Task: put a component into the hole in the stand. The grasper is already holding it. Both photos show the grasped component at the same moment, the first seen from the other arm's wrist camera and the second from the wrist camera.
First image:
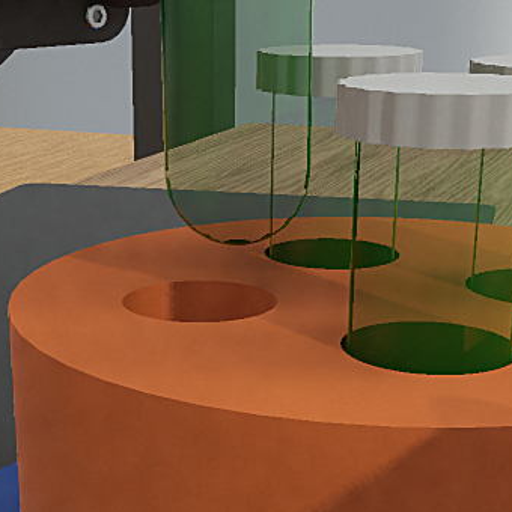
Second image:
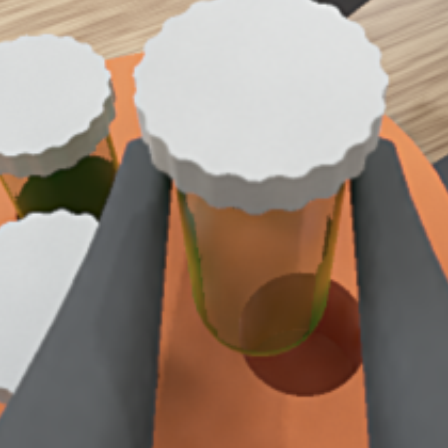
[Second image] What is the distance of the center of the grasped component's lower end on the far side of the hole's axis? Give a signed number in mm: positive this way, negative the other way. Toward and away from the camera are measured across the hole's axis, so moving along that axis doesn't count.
0
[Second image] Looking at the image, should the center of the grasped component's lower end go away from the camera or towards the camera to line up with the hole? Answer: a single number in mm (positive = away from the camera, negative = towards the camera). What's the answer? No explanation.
0
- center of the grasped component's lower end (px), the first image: (237, 242)
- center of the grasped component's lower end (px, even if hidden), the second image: (260, 313)
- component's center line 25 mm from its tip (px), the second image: (260, 248)
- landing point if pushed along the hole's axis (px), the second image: (261, 331)
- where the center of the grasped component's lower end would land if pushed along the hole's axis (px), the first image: (237, 291)
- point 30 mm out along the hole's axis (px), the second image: (308, 257)
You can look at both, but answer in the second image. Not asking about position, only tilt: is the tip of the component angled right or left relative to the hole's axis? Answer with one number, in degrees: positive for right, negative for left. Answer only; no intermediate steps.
-1
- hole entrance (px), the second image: (303, 331)
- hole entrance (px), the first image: (199, 300)
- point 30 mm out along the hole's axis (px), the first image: (199, 112)
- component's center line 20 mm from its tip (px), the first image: (237, 118)
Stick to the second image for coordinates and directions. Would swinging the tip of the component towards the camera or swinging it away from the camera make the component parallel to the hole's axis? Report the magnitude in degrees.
0°
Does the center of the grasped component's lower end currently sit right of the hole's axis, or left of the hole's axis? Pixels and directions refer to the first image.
right
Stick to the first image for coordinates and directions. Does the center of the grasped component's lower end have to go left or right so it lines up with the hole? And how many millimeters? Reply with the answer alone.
6 mm left
